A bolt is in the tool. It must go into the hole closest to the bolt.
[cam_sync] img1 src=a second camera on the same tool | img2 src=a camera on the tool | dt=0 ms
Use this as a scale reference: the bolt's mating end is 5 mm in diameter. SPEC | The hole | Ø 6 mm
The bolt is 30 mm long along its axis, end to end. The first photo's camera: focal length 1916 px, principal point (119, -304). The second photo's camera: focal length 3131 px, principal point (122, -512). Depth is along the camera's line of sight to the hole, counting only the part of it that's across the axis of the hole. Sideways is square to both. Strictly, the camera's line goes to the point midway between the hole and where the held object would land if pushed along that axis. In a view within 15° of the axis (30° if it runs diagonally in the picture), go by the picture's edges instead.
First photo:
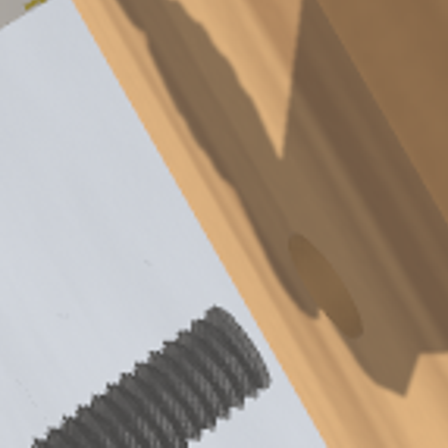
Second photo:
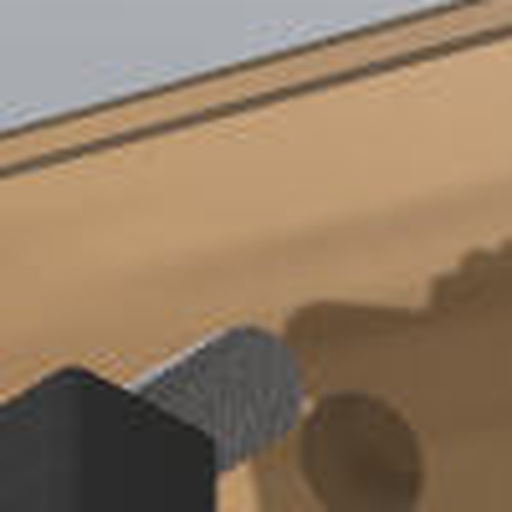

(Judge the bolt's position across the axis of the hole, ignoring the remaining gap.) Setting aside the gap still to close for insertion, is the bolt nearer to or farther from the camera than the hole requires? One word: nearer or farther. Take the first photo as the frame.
farther
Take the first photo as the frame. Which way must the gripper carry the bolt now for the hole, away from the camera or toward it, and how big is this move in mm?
Toward the camera, 5.1 mm.
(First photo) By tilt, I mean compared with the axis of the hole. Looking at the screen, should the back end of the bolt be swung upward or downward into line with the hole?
upward
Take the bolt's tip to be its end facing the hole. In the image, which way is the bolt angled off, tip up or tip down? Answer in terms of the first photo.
Tip up
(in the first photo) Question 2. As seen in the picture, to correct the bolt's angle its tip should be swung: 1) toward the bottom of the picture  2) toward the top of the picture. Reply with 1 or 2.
1
